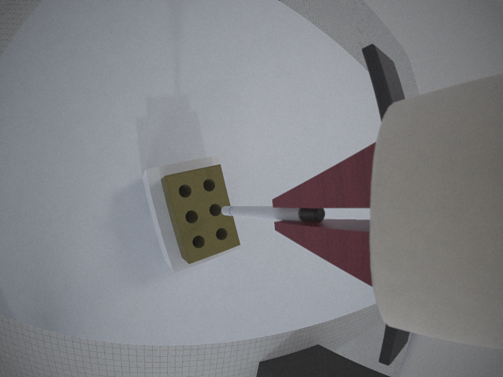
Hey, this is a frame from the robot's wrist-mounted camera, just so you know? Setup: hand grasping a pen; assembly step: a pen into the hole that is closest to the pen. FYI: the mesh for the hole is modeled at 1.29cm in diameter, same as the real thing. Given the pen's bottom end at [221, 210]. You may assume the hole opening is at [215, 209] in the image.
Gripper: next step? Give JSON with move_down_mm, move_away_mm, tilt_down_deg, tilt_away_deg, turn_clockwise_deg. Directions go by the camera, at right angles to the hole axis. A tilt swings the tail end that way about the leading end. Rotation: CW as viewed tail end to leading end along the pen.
{"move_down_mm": -0.3, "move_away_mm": 0.9, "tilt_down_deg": -1, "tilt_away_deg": 0, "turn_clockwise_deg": 0}
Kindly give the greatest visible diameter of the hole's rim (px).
13 px
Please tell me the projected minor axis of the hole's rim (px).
12 px
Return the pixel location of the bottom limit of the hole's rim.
[215, 216]
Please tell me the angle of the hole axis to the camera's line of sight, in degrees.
22°
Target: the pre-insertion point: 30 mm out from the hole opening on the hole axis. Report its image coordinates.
[227, 210]
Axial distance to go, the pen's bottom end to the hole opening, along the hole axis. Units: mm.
Unclear from this far: roughly 4 to 27 mm. A closer look would settle it.
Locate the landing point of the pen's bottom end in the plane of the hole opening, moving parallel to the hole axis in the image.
[214, 210]
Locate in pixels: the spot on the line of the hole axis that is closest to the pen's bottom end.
[221, 210]
